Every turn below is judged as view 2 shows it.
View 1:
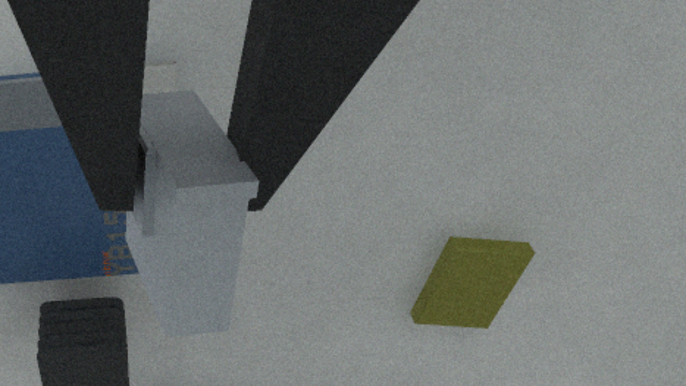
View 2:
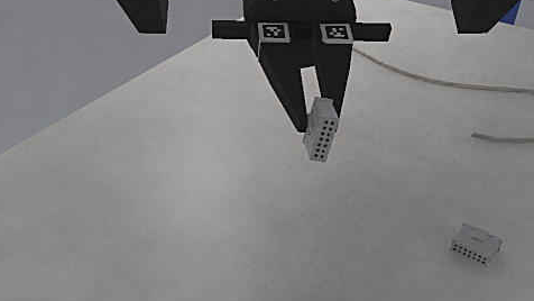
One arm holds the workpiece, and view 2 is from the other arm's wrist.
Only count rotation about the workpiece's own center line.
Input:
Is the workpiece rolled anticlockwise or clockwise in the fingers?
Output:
Clockwise
